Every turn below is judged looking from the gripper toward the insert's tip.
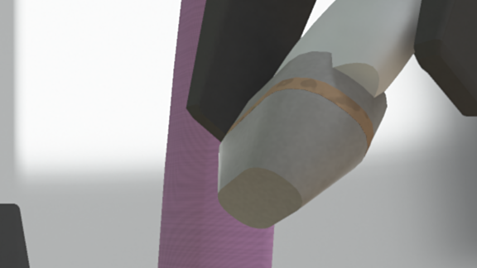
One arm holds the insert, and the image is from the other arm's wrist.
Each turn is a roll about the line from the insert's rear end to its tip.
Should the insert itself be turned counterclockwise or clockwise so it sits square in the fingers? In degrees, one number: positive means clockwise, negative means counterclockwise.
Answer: -25
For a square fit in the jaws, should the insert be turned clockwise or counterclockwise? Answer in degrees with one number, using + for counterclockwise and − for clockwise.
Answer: 25
